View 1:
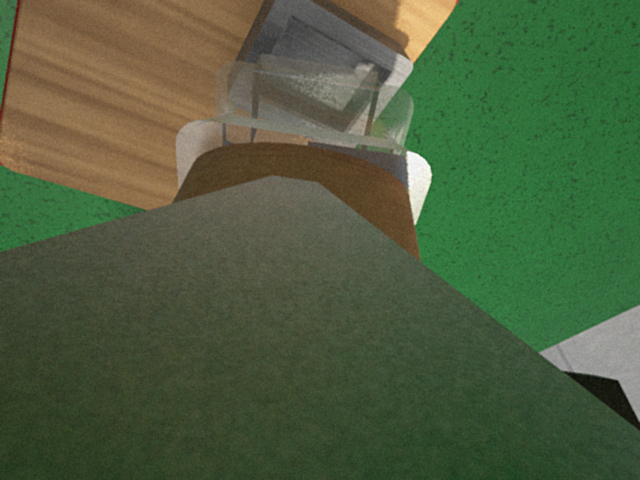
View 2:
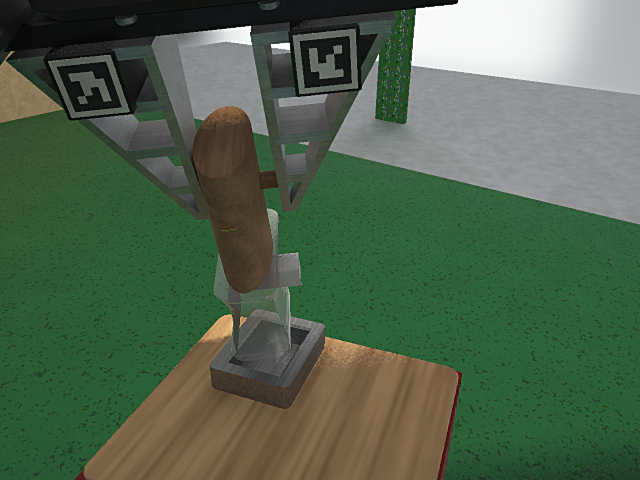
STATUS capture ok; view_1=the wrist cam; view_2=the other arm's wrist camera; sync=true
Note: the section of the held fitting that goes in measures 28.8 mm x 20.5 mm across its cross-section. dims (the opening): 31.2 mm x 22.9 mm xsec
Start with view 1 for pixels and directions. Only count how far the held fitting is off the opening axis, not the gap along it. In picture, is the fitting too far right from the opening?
No
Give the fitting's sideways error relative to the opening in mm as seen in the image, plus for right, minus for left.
-2.9 mm
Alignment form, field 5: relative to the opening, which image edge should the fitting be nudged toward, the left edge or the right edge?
Right edge
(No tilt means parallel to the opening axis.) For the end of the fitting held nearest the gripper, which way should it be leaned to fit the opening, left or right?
right
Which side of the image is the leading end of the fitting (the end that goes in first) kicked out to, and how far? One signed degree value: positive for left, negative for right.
-9.2°
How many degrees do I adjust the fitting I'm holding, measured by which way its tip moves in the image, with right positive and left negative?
-9.2°
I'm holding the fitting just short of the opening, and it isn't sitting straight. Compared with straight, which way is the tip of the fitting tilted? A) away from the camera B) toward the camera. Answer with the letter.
A
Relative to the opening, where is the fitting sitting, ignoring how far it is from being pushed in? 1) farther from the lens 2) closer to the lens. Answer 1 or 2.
2
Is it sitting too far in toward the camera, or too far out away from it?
Too far in toward the camera
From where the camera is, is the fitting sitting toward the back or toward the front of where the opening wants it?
front
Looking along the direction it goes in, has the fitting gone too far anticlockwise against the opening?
Yes
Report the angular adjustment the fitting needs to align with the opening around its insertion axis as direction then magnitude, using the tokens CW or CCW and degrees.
CW 23.3
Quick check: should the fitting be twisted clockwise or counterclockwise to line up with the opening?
clockwise
